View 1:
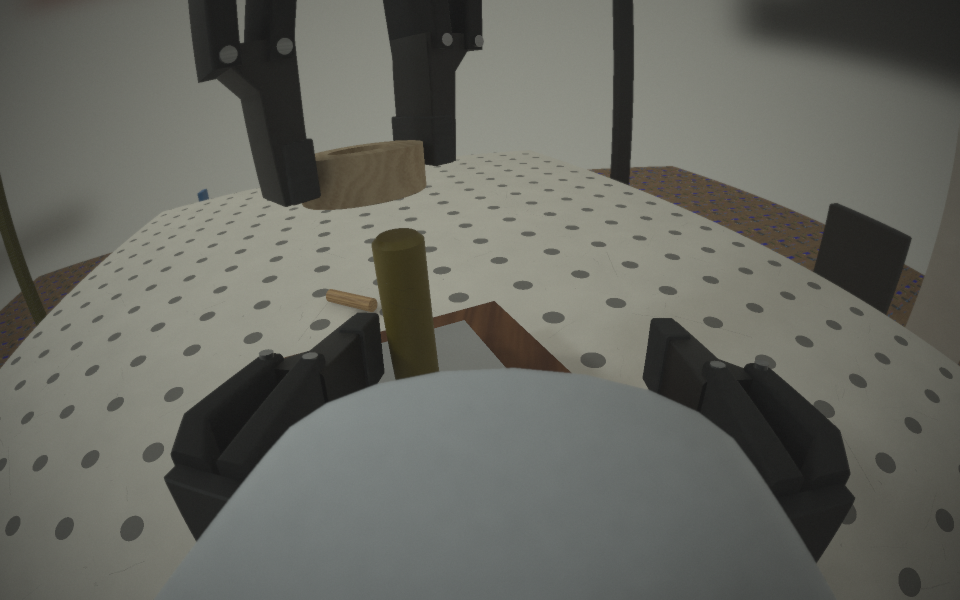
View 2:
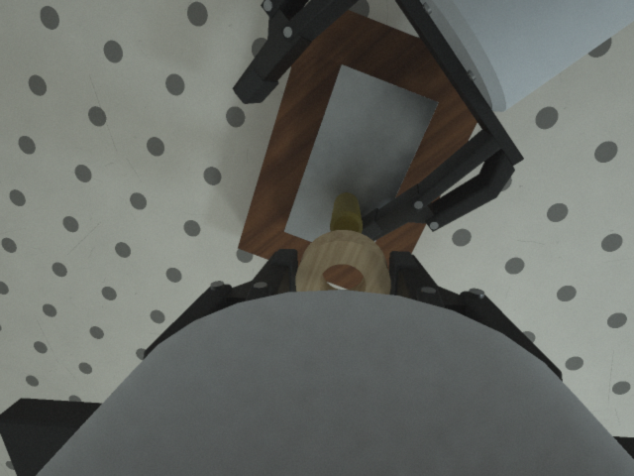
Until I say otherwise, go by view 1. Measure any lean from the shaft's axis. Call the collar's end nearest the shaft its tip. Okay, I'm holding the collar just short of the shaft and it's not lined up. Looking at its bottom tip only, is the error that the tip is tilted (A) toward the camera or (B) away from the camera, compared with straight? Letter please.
A
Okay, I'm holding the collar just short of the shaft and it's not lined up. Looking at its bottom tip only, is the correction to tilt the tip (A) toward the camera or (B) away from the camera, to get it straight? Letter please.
B
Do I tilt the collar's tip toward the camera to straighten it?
No.
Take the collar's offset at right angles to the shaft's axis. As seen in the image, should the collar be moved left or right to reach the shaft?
Right
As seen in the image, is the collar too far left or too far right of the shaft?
Too far left
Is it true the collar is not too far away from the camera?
No
